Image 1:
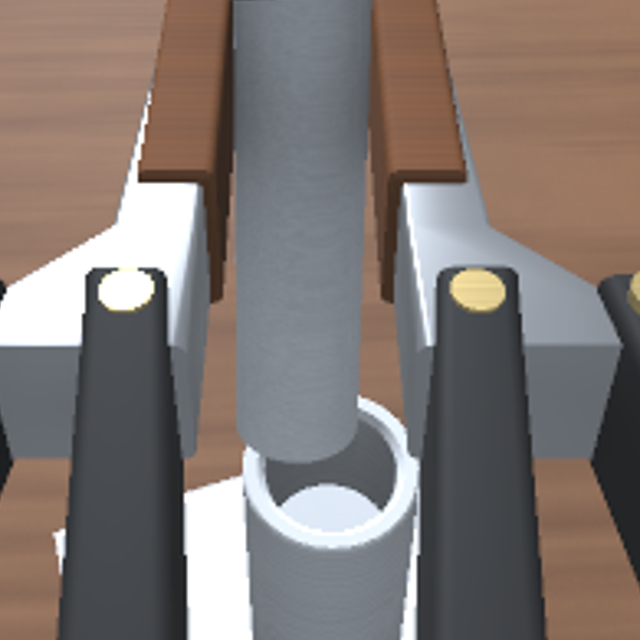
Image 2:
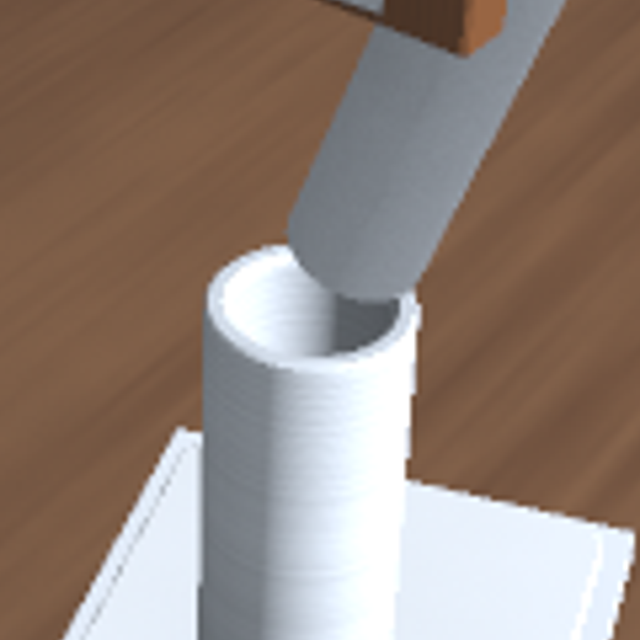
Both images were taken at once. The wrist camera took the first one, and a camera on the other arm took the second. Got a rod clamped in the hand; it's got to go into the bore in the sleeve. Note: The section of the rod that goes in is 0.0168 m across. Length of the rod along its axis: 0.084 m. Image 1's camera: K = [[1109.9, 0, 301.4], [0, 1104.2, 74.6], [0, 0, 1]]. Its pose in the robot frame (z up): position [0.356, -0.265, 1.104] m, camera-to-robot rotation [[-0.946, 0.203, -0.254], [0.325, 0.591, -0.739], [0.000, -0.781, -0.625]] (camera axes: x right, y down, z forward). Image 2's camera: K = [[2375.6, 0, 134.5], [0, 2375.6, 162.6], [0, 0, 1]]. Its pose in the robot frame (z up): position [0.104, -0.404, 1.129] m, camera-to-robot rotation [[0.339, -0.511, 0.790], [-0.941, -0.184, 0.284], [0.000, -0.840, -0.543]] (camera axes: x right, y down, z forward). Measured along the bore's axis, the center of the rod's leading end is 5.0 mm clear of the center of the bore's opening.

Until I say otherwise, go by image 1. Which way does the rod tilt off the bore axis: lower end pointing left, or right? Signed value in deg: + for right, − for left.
0
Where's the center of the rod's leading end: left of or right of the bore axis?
left
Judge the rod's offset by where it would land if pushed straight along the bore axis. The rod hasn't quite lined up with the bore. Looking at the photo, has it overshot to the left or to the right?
It has overshot to the left.
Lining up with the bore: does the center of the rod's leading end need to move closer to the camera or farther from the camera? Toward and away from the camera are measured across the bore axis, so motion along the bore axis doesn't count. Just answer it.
closer
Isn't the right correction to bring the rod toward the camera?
Yes
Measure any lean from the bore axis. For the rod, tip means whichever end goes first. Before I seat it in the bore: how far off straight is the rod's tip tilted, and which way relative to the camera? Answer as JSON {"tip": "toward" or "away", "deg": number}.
{"tip": "toward", "deg": 19}
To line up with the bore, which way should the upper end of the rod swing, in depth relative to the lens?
Toward the lens
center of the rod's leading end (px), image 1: (296, 433)
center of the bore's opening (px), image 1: (331, 465)
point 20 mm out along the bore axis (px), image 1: (333, 379)
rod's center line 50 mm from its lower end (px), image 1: (301, 99)
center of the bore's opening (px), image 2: (311, 302)
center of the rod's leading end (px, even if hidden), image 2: (350, 255)
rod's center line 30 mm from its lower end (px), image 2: (437, 76)
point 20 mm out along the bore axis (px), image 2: (318, 159)
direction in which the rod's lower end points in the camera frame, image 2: [-0.25, 0.67, 0.69]
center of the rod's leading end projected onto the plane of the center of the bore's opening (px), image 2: (348, 290)
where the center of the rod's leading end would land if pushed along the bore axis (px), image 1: (297, 453)
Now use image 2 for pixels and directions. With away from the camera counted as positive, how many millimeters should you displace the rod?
-3 mm
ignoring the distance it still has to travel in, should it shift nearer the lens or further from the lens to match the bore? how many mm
nearer the lens, 3 mm
